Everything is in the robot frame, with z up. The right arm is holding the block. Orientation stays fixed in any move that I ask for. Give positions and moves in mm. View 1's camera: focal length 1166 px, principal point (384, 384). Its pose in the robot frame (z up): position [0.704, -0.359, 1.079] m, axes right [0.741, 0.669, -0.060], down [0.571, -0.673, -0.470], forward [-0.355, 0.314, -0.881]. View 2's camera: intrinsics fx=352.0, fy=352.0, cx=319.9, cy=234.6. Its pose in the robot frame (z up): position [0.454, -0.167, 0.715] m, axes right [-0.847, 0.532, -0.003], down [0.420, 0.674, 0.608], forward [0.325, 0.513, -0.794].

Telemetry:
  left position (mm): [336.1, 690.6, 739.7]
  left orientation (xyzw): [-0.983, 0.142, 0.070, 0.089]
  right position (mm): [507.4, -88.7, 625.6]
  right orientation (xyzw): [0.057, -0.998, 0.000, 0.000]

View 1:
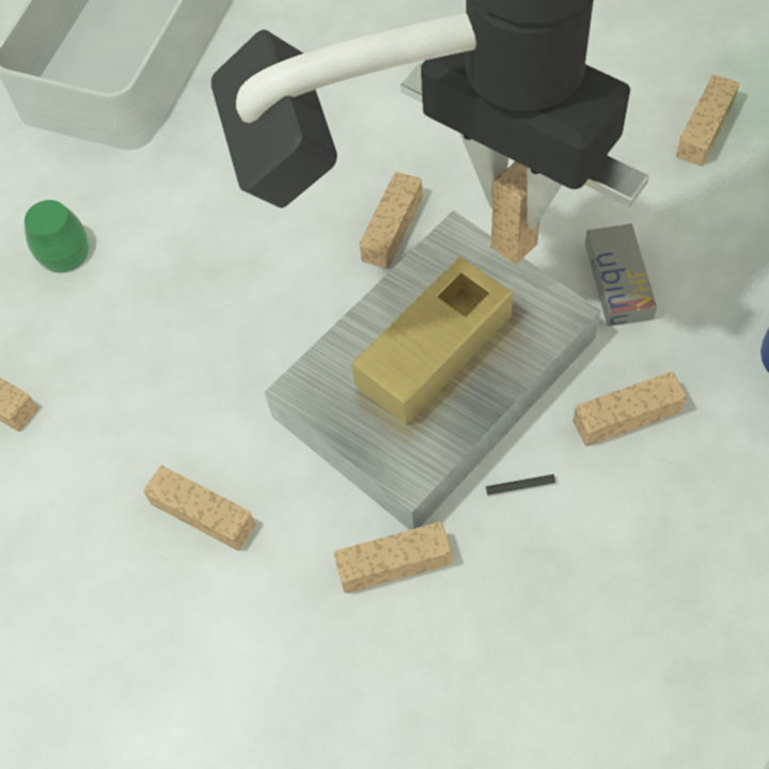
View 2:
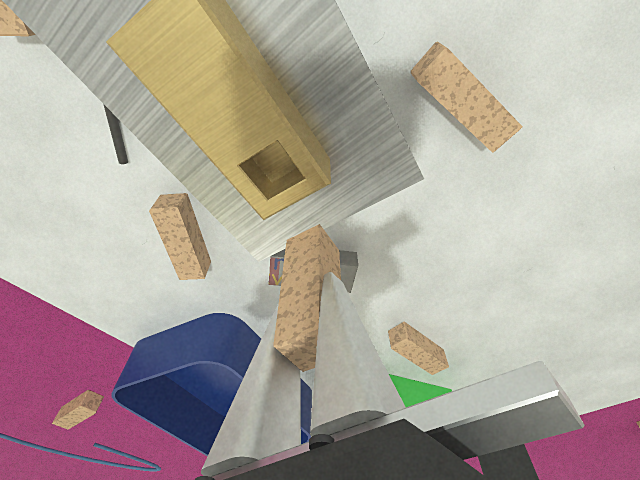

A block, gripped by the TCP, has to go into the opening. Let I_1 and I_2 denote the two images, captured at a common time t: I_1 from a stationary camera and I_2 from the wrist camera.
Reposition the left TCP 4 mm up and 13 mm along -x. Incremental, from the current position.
[-13.0, 0.0, 4.0]
